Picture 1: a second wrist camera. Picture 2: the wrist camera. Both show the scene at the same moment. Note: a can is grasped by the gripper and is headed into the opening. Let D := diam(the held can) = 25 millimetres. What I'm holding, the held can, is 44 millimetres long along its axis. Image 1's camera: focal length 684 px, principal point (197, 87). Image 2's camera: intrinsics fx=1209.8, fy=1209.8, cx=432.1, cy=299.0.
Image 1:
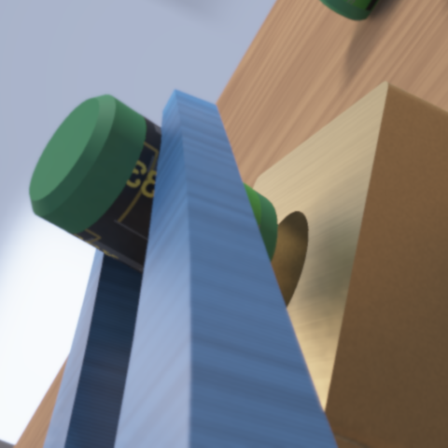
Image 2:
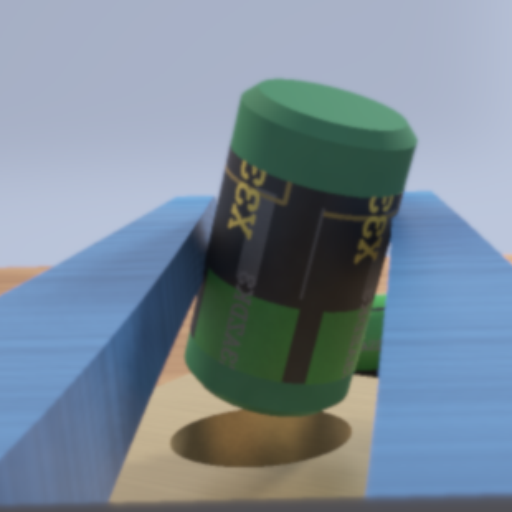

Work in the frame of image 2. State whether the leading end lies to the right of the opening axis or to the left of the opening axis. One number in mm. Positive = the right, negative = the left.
0.9
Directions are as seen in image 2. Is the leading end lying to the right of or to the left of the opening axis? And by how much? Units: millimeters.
Right, 0.9 mm
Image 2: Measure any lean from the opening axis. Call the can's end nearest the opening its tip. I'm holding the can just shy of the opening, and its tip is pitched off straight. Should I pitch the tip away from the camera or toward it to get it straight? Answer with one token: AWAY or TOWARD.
TOWARD
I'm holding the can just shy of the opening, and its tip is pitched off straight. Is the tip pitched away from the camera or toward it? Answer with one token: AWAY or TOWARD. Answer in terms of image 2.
AWAY
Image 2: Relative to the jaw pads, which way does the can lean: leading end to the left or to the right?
Left
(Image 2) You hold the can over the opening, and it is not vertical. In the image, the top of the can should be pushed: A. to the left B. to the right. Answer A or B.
A
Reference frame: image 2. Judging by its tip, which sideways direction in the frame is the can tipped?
Left
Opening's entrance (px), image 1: (275, 273)
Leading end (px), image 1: (240, 254)
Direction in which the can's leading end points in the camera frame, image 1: [0.75, 0.53, 0.39]
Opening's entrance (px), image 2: (261, 435)
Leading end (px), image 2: (264, 381)
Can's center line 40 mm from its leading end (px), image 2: (327, 128)
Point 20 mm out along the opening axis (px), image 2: (254, 306)
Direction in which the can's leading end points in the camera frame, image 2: [-0.27, 0.90, 0.35]
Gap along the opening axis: 8.4 mm
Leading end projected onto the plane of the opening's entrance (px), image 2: (267, 434)
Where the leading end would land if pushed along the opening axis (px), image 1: (277, 270)
